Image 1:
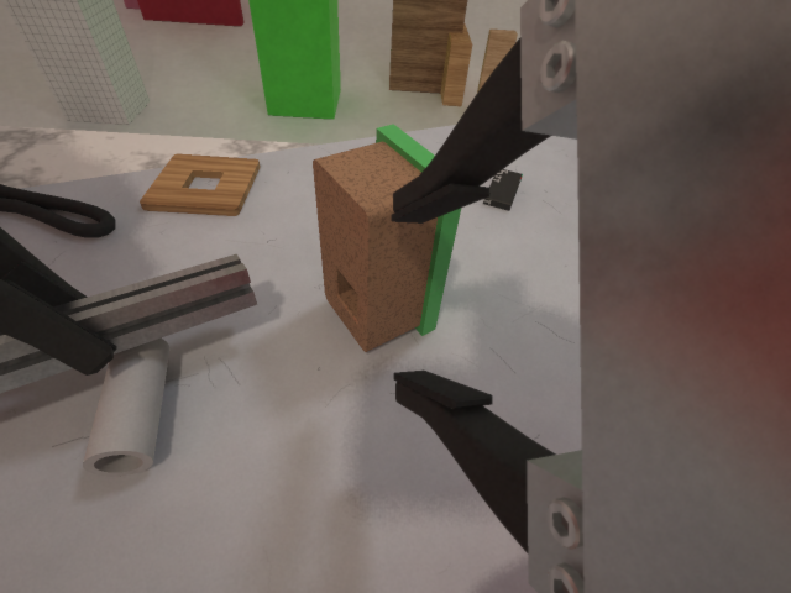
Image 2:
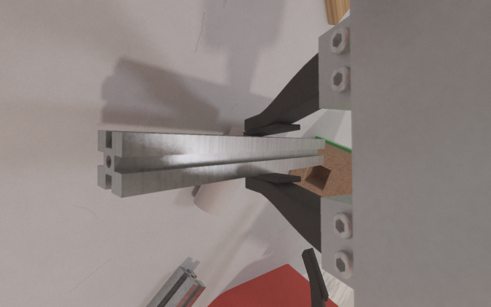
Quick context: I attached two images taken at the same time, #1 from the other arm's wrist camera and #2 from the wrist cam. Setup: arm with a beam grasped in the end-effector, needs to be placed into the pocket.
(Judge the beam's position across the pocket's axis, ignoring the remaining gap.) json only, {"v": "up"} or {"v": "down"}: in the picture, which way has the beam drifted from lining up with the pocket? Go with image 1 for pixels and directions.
{"v": "up"}
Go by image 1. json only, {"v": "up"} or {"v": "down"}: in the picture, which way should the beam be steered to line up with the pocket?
{"v": "down"}
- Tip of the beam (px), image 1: (247, 278)
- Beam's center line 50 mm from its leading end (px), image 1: (93, 327)
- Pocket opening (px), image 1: (345, 294)
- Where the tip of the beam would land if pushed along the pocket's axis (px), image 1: (318, 252)
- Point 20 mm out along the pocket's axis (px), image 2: (302, 179)
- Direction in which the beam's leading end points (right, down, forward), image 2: [0.65, -0.03, 0.76]
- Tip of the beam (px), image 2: (312, 150)
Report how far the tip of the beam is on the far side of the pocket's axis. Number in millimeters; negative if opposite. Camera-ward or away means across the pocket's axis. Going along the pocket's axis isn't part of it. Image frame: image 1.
12.6
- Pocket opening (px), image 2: (316, 175)
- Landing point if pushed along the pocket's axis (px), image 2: (332, 149)
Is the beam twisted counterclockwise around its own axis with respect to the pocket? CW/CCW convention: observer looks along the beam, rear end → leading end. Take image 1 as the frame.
Yes
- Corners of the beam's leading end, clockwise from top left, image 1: (236, 253), (246, 268), (257, 304), (247, 287)
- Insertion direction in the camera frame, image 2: [0.68, -0.05, 0.73]
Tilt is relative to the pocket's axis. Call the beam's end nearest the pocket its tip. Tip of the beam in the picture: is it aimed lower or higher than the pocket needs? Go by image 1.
lower
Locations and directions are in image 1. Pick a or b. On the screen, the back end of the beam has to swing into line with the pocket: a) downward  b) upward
a
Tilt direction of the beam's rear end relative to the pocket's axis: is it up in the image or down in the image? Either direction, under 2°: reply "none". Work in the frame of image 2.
none
